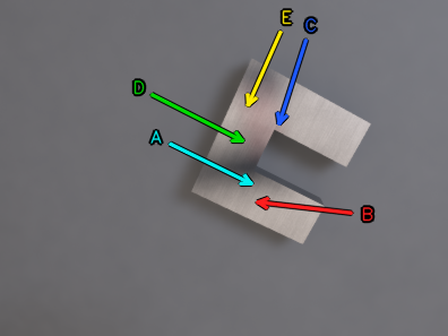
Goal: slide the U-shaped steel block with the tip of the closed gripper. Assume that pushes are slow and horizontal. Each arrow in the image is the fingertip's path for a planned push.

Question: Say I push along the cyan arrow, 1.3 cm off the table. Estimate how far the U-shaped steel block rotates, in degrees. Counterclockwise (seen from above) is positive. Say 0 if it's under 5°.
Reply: 30
